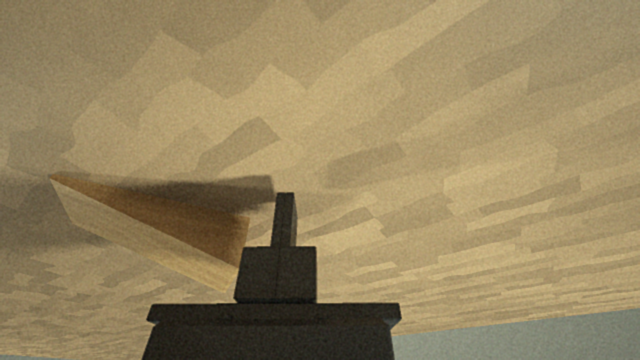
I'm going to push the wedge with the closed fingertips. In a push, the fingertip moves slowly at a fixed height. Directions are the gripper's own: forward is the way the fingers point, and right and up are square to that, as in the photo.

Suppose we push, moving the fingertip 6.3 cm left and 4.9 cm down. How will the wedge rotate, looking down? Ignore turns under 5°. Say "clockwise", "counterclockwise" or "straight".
clockwise
